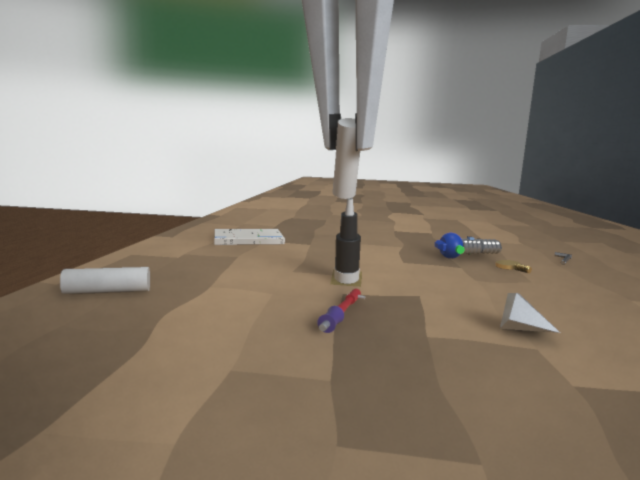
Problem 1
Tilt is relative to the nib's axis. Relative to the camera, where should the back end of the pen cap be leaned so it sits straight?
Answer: Away from the camera

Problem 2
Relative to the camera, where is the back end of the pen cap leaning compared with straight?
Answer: Toward the camera

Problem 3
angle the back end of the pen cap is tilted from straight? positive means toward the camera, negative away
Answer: +10°

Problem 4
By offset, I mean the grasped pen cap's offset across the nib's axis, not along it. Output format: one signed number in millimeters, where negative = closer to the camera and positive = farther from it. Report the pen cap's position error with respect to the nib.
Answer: 3

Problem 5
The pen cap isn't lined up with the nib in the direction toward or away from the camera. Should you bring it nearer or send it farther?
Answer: Nearer

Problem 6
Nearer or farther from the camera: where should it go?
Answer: nearer

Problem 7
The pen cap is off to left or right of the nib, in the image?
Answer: Left

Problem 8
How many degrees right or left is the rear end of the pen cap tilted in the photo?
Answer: 3° right.

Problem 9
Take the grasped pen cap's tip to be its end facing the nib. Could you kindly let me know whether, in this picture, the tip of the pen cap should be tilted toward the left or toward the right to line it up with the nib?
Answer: The tip should be tilted toward the right.

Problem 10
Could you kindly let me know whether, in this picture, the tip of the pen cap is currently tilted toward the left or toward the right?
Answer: The tip is tilted toward the left.
